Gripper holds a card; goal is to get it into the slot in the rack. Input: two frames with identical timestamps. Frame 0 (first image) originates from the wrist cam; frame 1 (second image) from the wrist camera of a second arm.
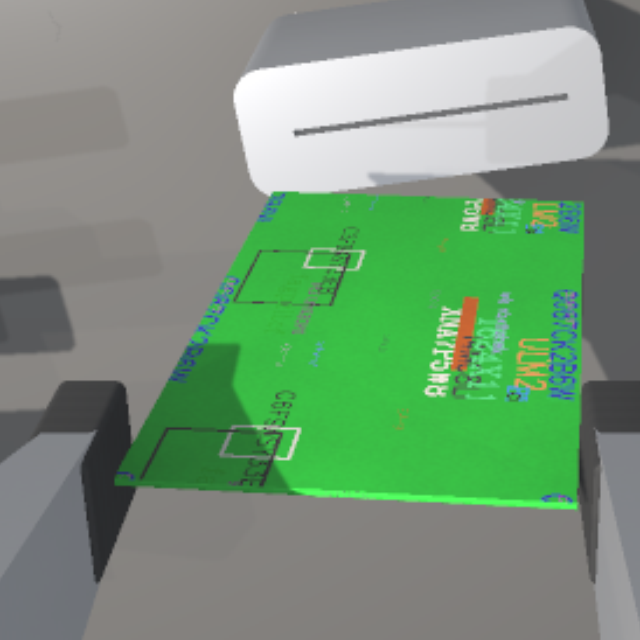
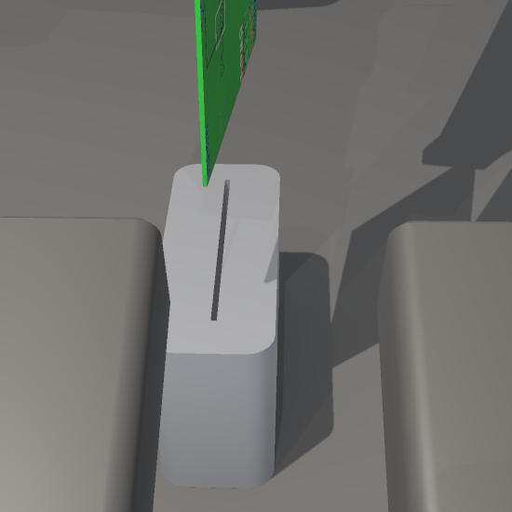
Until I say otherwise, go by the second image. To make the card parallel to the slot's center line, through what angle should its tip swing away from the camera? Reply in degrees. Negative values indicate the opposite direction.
-5
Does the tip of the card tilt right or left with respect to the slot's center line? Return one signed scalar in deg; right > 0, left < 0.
0
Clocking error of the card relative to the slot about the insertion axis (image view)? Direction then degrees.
CW 8 deg
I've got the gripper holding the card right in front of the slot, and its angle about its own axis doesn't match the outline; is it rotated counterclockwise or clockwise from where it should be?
It's rotated 8° clockwise from where it should be.
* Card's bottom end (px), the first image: [427, 198]
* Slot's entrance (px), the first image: [430, 115]
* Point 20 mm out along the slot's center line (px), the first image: [427, 149]
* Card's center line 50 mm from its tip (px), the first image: [386, 340]
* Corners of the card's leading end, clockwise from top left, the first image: [281, 191], [576, 201], [576, 205], [281, 195]
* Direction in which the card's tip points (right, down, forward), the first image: [0.09, -0.41, 0.91]
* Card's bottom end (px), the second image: [231, 106]
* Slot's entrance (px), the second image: [221, 244]
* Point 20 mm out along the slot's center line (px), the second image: [218, 170]
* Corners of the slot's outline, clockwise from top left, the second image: [224, 181], [230, 181], [217, 317], [210, 317]
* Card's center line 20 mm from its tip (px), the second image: [230, 18]
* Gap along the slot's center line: 35.7 mm
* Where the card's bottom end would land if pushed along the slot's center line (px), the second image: [235, 244]
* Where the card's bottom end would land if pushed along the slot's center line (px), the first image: [432, 131]
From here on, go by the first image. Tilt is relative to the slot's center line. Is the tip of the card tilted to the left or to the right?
The tip is tilted to the right.
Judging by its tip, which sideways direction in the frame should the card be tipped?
Left
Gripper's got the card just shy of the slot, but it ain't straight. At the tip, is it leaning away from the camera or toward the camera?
Toward
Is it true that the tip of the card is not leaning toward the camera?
No
